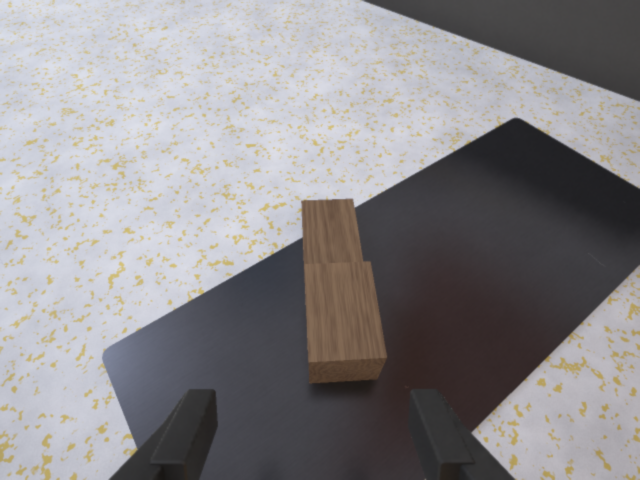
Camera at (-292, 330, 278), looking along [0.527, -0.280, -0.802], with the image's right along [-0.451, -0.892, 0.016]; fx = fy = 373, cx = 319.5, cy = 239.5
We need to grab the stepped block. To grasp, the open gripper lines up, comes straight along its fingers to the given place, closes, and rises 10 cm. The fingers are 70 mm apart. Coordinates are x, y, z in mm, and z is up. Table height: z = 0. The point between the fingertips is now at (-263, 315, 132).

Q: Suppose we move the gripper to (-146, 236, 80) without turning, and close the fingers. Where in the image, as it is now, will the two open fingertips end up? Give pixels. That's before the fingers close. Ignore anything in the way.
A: (290, 211) and (390, 211)

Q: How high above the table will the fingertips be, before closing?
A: 80 mm

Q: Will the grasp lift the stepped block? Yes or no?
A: No

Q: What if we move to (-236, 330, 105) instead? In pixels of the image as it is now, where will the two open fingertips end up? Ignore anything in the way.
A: (177, 379) and (333, 379)

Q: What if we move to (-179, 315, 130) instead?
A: (165, 243) and (308, 244)
